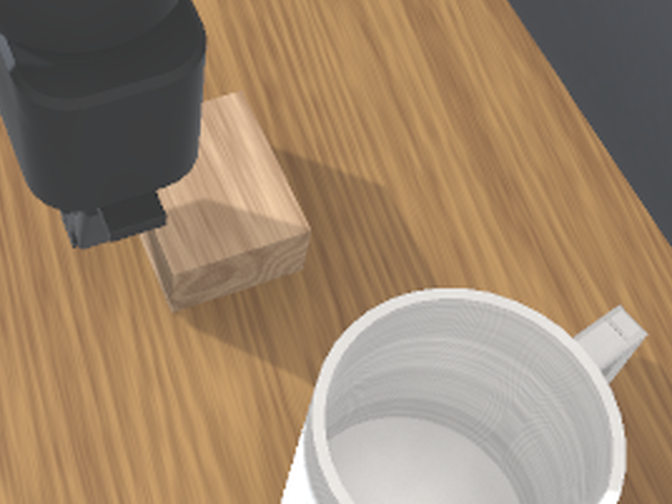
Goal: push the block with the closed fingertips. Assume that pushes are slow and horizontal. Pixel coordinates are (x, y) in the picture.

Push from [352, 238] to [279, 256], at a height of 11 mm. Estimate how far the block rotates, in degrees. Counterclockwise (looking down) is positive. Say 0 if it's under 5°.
-16

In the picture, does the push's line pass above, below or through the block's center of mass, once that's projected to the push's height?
Below it

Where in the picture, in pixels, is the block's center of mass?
[207, 199]

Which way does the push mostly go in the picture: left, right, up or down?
left
